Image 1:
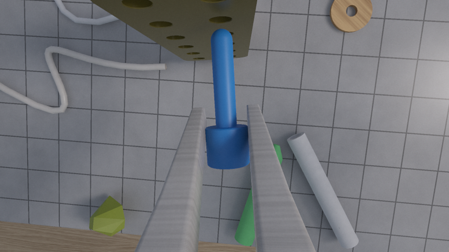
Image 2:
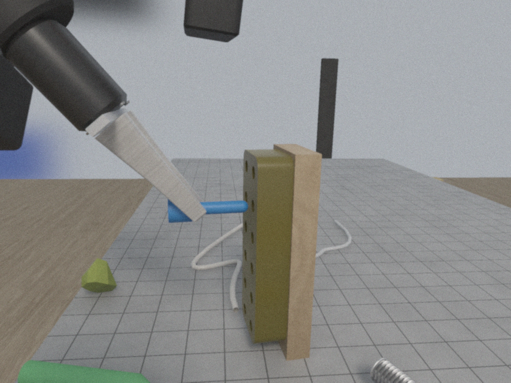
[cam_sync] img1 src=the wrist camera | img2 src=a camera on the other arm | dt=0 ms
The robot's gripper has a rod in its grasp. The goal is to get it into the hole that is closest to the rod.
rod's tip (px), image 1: (220, 29)
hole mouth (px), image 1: (220, 20)
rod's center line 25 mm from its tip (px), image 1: (224, 85)
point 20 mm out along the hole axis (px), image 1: (223, 65)
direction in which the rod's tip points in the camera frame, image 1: [-0.06, -0.99, -0.11]
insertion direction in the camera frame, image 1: [-0.06, -0.99, -0.11]
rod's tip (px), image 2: (247, 206)
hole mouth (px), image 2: (252, 206)
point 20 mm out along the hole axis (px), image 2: (227, 207)
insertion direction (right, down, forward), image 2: [0.98, -0.04, 0.22]
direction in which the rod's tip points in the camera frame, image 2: [0.98, -0.03, 0.22]
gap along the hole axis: 4.0 mm
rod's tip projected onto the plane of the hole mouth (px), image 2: (252, 206)
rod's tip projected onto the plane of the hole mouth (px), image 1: (220, 20)
